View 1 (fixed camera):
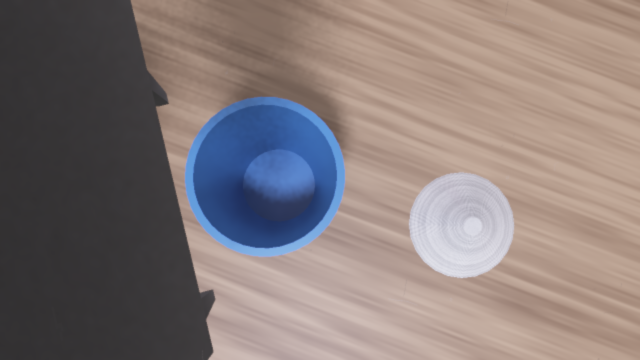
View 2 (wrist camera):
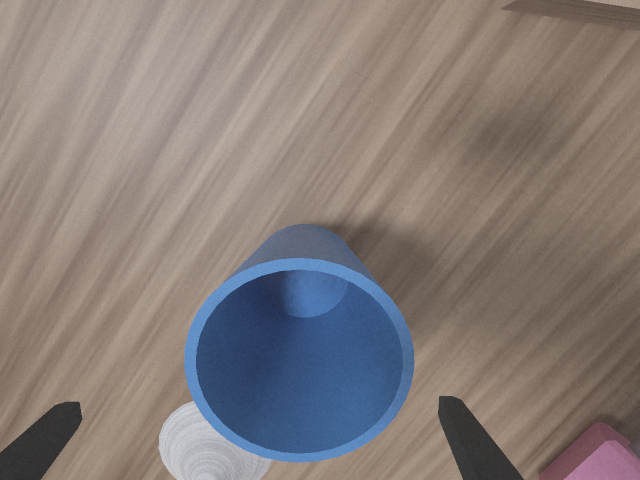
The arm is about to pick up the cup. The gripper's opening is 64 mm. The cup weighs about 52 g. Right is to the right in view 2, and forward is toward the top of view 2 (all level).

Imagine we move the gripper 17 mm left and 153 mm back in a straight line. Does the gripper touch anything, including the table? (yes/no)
no
